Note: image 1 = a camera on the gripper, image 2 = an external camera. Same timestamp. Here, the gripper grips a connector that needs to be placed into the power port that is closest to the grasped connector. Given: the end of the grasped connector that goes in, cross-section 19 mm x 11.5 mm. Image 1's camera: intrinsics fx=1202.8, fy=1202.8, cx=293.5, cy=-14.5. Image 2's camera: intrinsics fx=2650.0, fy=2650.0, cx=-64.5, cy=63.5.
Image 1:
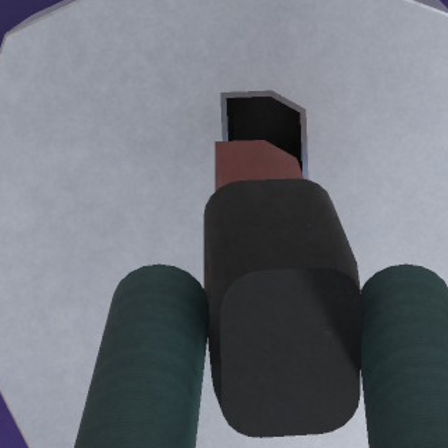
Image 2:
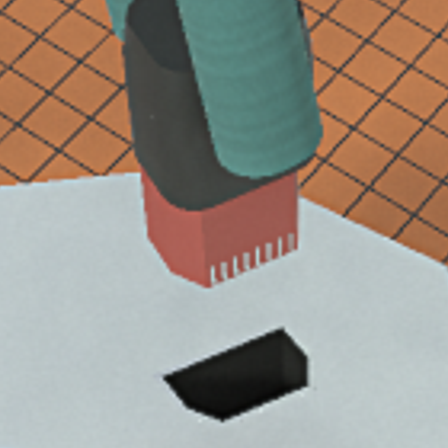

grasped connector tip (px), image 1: [255, 203]
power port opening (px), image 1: [265, 154]
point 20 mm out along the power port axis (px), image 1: [263, 190]
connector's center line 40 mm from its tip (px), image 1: [288, 342]
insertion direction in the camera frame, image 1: [-0.01, -0.12, 0.99]
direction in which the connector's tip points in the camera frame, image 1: [-0.12, -0.20, 0.97]
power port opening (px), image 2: [243, 377]
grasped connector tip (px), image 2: [232, 240]
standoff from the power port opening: 25 mm
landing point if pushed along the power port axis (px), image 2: [236, 374]
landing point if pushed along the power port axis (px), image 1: [259, 158]

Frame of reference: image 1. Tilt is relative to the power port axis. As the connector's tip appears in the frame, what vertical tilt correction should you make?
Tip tilted down

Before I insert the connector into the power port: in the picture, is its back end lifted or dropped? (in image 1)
Dropped

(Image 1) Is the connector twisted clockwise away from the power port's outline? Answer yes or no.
Yes

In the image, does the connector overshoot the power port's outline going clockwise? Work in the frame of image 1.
Yes.

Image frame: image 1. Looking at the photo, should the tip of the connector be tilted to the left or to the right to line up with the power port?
To the right.

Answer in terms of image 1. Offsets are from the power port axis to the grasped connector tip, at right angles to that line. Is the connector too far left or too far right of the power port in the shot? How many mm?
Left, 1 mm
